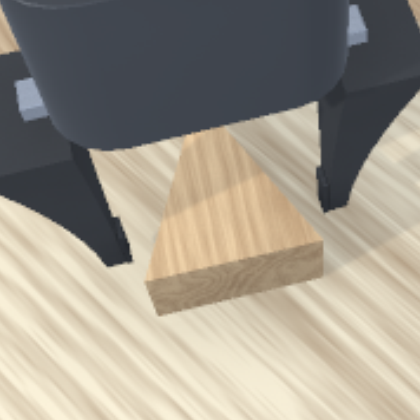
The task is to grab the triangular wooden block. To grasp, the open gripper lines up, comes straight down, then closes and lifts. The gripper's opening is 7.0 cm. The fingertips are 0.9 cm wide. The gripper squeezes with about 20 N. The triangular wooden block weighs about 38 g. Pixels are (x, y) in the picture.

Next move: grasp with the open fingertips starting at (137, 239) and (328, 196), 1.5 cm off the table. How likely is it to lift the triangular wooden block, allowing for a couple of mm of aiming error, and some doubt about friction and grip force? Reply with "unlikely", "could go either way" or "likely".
likely
